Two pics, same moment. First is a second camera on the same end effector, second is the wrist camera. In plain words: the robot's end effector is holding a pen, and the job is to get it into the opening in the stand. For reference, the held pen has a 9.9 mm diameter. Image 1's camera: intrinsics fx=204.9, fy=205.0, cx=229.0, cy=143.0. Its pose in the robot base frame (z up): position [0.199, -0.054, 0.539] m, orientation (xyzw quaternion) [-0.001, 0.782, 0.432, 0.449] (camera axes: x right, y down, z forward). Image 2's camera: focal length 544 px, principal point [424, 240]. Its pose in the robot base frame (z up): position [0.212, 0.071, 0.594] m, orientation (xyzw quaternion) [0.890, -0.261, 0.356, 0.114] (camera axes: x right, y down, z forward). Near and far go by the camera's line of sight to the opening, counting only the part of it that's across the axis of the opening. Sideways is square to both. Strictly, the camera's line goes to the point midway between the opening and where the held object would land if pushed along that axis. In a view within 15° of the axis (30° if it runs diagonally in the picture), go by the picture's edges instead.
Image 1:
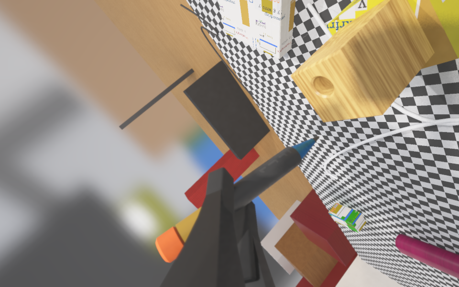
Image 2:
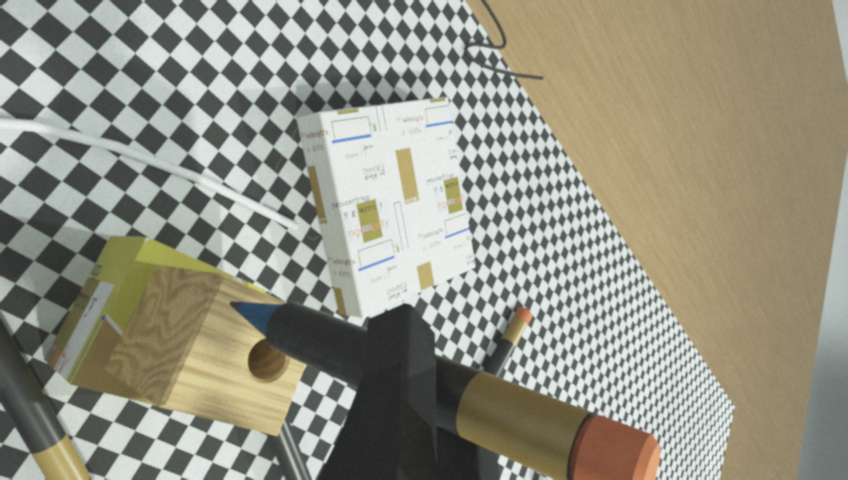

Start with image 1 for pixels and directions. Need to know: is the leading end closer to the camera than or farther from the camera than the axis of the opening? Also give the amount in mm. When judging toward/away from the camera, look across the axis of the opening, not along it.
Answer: 16.0 mm farther

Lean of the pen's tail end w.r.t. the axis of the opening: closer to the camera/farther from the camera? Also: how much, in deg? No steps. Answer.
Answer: 9 degrees closer

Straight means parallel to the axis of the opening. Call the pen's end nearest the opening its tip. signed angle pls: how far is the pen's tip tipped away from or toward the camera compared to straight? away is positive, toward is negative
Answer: +9°

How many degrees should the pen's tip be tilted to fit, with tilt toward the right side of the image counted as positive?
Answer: -10°

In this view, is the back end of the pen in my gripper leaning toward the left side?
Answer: Yes
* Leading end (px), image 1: [318, 136]
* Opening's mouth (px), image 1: [322, 87]
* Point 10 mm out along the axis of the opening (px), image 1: [308, 101]
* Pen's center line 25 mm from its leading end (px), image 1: [282, 162]
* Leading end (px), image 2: [231, 303]
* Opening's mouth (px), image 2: [268, 358]
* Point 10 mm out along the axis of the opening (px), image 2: [289, 366]
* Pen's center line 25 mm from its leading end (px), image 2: [310, 336]
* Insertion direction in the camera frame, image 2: [-0.69, -0.02, 0.72]
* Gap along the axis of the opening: 11.0 mm
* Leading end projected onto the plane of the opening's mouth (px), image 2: [210, 298]
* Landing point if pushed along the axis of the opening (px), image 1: [331, 122]
